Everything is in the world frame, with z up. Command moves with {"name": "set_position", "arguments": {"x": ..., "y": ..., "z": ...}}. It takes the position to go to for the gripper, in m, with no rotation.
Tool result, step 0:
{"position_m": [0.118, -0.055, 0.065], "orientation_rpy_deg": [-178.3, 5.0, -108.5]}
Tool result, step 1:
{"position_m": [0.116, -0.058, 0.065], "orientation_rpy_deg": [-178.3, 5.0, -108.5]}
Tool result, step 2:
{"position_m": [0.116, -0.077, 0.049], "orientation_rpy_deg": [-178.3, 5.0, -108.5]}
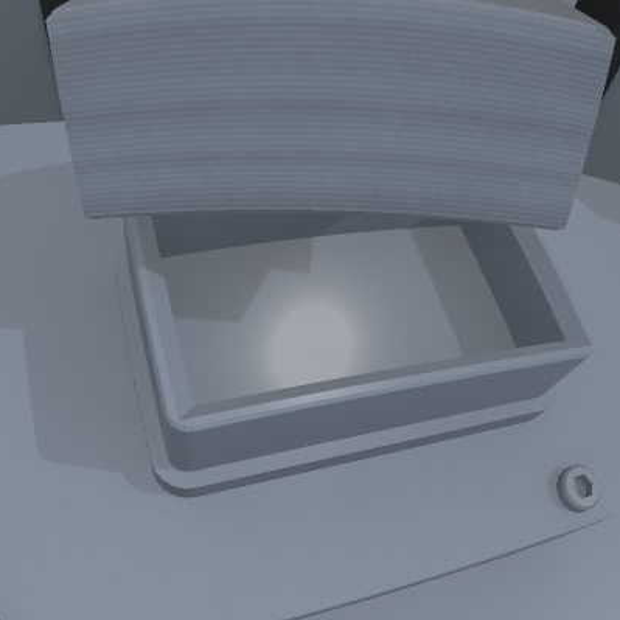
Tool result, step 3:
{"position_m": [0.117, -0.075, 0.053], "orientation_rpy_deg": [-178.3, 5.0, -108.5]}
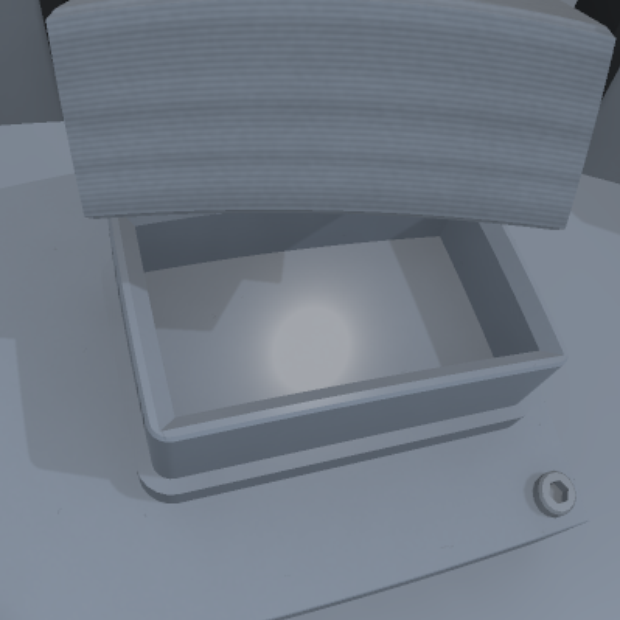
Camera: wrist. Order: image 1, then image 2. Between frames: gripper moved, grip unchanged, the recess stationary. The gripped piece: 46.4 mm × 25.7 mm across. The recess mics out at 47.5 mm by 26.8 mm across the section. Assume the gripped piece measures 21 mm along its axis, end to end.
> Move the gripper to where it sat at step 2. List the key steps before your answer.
Now at [0.117, -0.075, 0.053]
Move by [-0.001, -0.002, -0.004]
x: 0.117 - 0.001 = 0.116
y: -0.075 - 0.002 = -0.077
z: 0.053 - 0.004 = 0.049
=> {"name": "set_position", "arguments": {"x": 0.116, "y": -0.077, "z": 0.049}}

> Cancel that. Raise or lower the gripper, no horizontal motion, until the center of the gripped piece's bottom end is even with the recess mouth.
{"name": "set_position", "arguments": {"x": 0.117, "y": -0.075, "z": 0.041}}

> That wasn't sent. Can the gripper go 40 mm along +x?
{"name": "set_position", "arguments": {"x": 0.157, "y": -0.075, "z": 0.053}}
